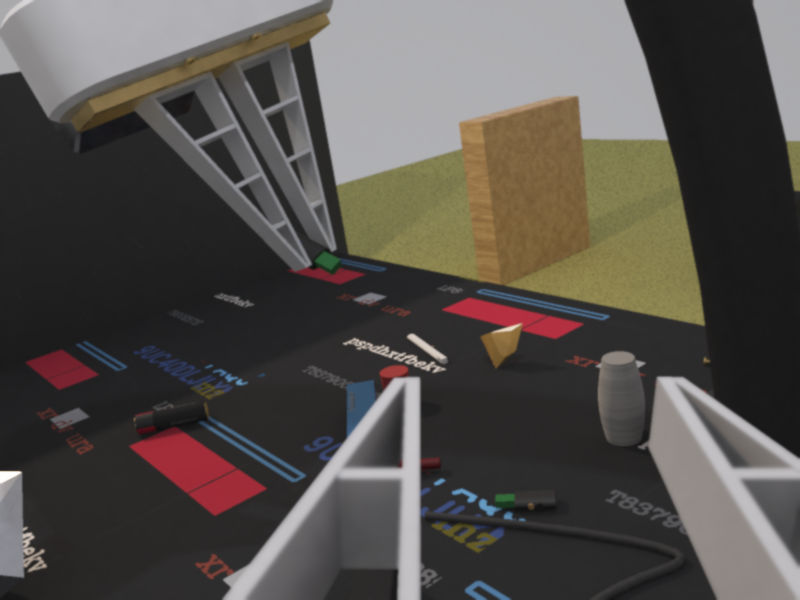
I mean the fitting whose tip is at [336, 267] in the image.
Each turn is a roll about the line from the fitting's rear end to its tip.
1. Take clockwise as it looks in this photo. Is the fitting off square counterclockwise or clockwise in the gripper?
counterclockwise
